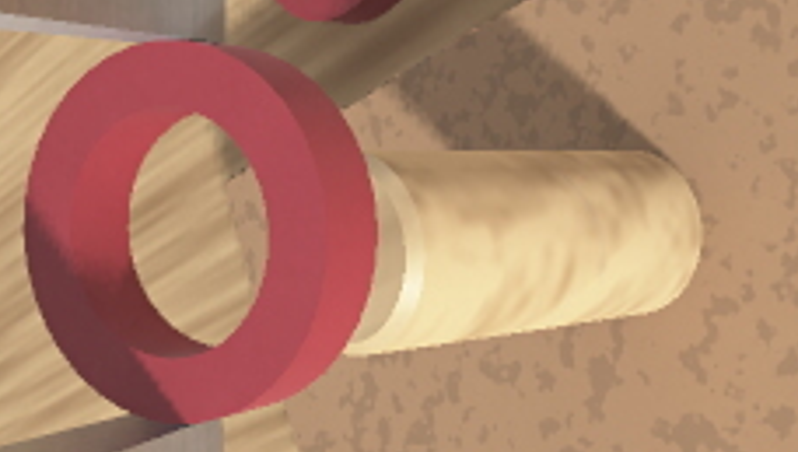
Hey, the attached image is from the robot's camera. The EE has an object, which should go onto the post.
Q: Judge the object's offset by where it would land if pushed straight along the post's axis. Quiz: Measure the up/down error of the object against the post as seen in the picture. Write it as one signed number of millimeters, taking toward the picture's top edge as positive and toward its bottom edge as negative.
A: +3 mm
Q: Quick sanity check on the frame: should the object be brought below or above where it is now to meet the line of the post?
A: Below
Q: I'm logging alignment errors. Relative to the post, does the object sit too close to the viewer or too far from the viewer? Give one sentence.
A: It sits too close to the viewer.
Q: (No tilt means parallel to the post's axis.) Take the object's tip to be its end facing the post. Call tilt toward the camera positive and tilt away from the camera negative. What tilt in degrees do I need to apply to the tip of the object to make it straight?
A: +15°
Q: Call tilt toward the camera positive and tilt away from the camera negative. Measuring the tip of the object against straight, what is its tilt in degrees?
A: -15°
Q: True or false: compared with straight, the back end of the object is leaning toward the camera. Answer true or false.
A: true
